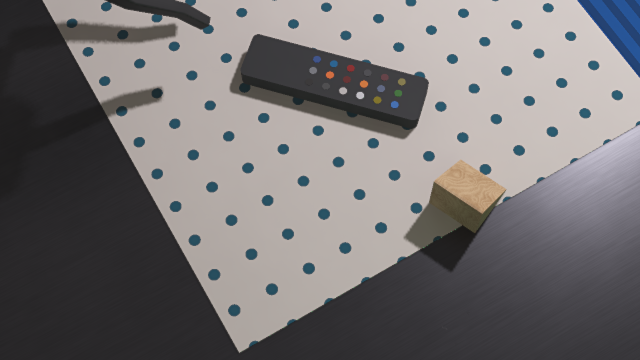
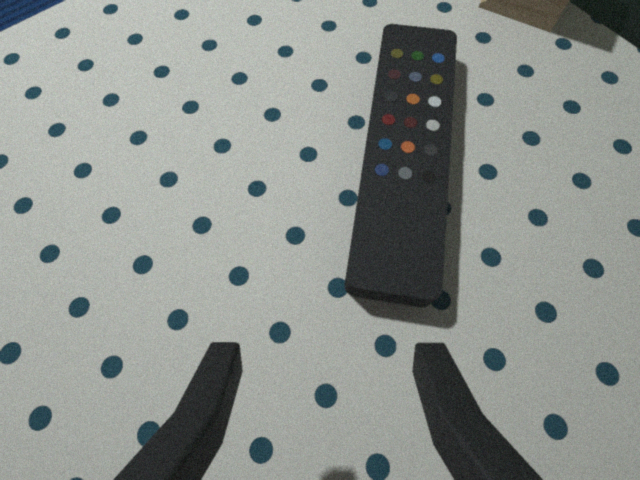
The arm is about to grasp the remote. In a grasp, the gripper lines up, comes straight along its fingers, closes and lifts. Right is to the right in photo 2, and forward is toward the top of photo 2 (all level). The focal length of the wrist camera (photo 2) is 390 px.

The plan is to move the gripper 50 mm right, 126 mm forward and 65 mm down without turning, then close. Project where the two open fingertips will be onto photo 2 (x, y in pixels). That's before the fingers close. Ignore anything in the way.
(365, 143) and (457, 143)

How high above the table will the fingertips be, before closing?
-1 mm

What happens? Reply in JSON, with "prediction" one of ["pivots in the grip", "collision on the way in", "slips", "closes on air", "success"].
{"prediction": "collision on the way in"}

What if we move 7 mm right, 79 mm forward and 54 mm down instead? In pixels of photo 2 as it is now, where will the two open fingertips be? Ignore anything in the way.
(288, 207) and (392, 207)

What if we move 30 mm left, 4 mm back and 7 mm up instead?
(133, 371) and (315, 372)

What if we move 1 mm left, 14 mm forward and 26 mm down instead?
(254, 326) and (394, 326)

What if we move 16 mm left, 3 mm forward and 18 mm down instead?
(209, 352) and (358, 352)
